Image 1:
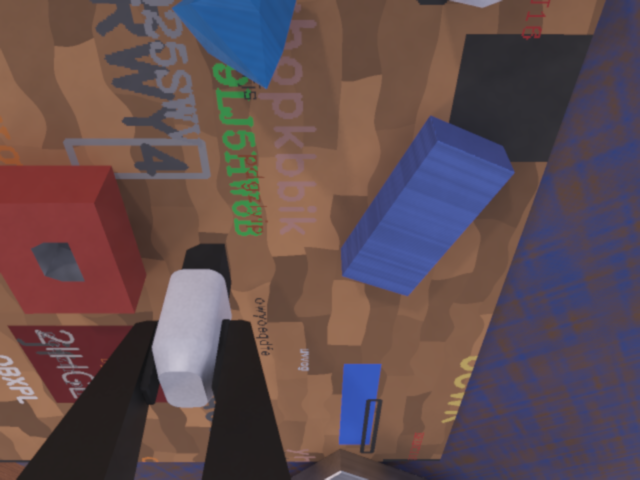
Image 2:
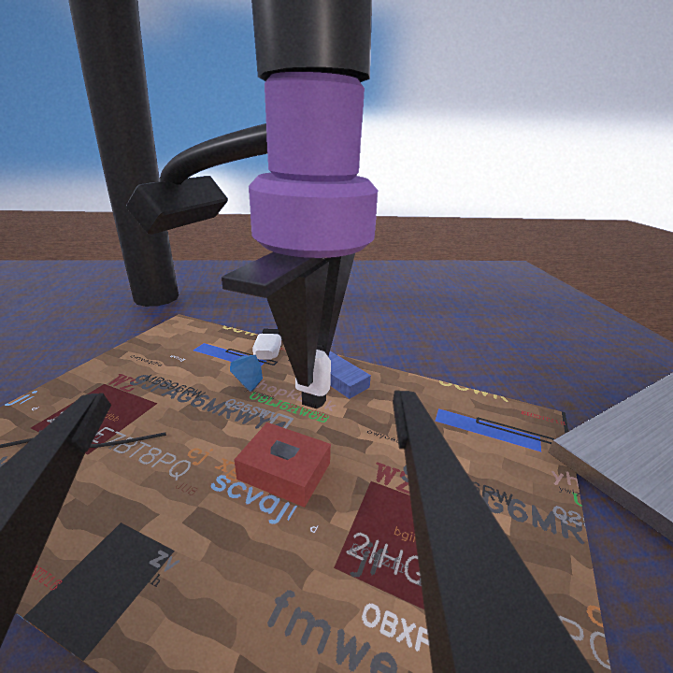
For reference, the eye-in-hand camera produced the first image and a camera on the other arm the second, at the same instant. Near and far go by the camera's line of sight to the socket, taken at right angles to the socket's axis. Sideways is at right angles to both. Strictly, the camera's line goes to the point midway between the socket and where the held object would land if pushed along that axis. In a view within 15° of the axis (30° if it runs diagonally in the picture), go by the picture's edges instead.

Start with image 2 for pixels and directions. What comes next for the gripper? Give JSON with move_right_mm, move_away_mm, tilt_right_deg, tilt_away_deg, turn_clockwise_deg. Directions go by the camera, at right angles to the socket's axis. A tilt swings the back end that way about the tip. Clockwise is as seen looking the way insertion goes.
{"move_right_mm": -18.7, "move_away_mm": -39.7, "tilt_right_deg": 0, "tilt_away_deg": 0, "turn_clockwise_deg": 1}
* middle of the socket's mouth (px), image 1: (57, 262)
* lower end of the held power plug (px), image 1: (209, 263)
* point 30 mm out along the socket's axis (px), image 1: (14, 351)
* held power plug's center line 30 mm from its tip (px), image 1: (190, 354)
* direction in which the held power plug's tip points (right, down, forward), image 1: [-0.01, -0.69, 0.72]
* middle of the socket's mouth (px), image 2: (283, 450)
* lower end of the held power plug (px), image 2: (312, 402)
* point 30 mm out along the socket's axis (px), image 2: (281, 410)
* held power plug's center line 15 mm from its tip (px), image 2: (312, 384)
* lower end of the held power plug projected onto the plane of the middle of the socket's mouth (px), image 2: (312, 405)
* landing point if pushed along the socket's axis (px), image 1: (210, 255)
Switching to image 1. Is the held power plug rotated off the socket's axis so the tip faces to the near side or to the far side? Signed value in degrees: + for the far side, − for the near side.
0
